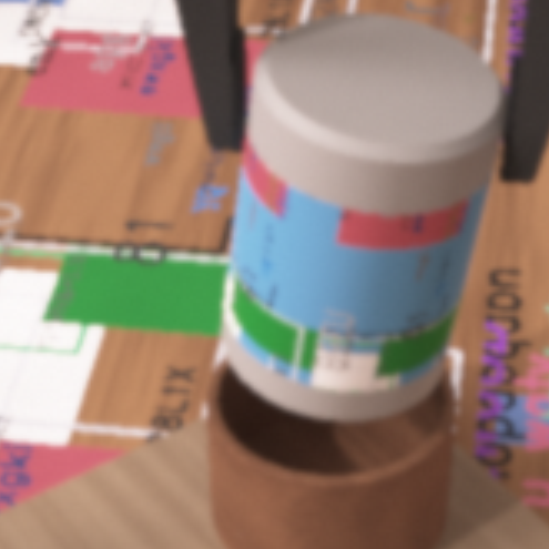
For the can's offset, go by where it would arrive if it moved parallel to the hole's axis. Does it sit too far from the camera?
No.

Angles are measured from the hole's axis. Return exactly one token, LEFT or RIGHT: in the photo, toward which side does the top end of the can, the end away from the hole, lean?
RIGHT

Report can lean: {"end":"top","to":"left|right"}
{"end":"top","to":"right"}
